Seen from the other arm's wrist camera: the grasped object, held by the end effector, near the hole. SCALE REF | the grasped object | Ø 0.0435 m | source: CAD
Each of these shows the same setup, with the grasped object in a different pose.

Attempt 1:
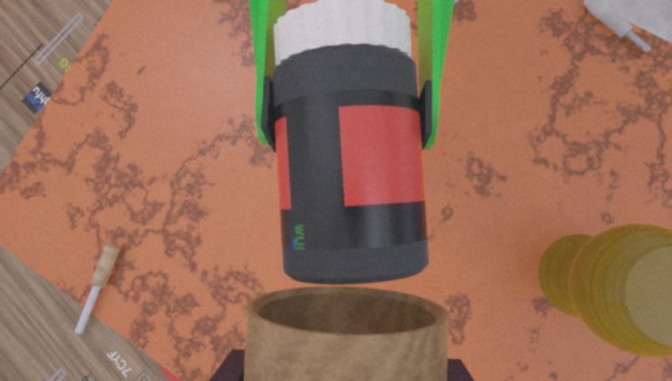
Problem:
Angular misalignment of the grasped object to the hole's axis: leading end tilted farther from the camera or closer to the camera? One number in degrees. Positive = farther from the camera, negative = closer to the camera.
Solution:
0
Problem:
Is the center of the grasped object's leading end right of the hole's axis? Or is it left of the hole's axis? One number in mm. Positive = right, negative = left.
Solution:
2.4

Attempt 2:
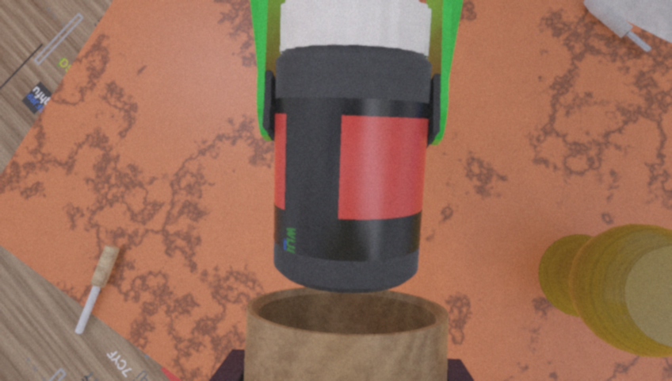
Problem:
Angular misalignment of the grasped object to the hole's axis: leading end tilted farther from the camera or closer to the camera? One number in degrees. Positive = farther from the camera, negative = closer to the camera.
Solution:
10
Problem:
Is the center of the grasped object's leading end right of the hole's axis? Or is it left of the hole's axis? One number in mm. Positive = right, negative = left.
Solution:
-0.9

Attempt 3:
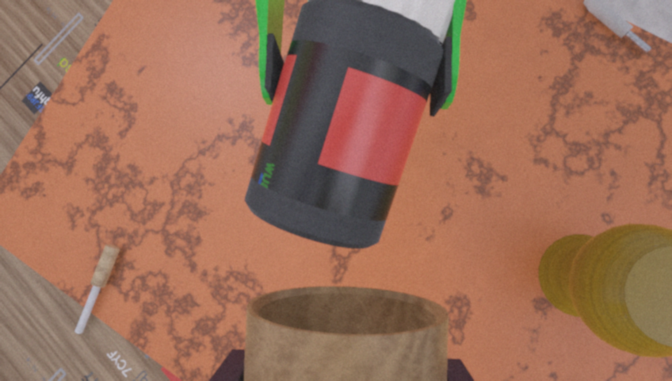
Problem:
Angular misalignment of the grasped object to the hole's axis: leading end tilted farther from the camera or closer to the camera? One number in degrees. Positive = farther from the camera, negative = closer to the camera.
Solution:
9
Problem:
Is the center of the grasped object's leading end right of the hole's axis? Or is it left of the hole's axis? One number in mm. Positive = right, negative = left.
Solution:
-11.9

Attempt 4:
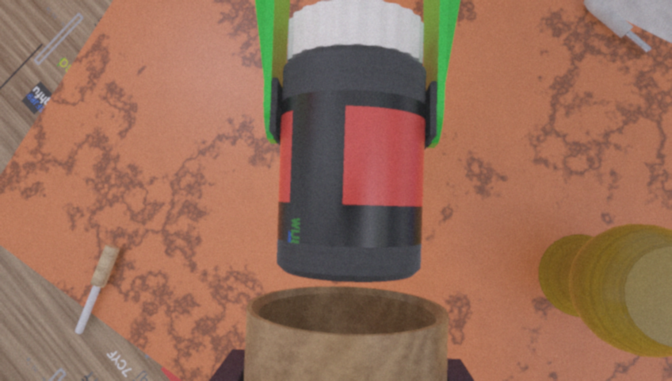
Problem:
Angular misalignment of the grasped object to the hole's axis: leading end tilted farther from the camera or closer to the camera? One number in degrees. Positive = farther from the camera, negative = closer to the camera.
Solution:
0
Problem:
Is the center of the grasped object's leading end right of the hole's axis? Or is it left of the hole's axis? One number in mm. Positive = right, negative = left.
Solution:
0.0

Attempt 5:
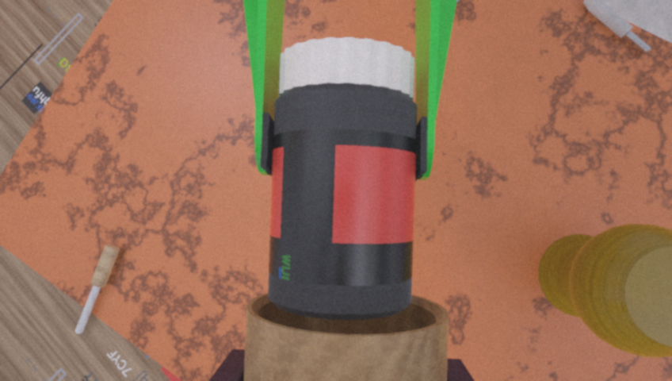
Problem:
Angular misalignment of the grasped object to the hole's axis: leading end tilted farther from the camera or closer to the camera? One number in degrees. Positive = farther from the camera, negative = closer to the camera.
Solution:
0
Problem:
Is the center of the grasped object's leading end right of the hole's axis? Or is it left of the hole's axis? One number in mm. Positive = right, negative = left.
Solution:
-2.4

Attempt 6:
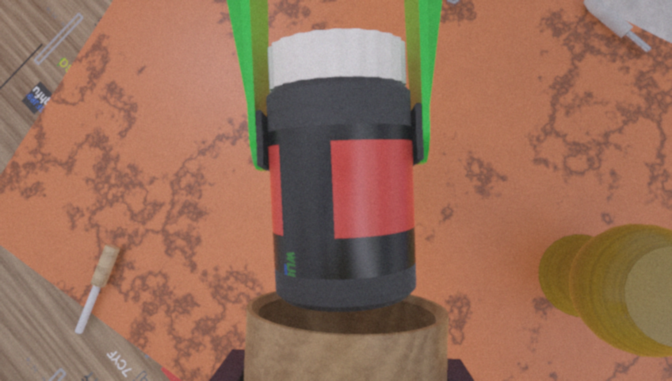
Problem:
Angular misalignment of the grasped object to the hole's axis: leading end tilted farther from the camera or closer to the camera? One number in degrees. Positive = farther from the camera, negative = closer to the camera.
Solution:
4
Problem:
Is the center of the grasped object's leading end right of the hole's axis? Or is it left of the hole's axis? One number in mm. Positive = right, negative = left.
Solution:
-0.4

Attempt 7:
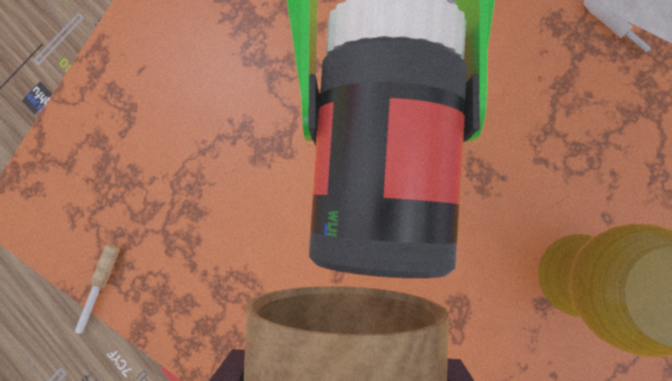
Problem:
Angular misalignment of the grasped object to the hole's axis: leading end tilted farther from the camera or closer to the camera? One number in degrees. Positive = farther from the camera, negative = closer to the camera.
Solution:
-1
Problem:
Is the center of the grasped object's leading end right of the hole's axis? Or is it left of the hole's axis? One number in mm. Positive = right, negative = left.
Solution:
9.7

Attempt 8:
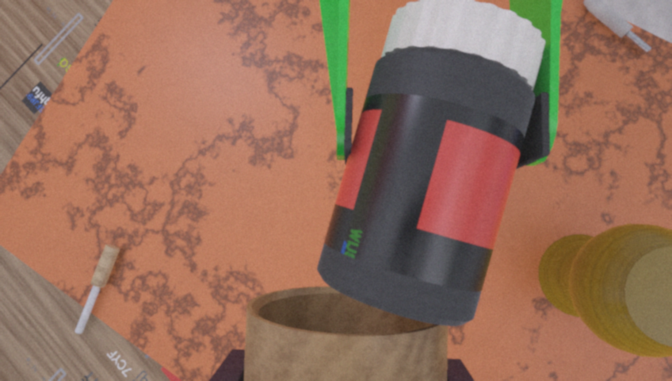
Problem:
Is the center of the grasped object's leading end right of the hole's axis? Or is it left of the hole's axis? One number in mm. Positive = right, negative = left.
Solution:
12.6
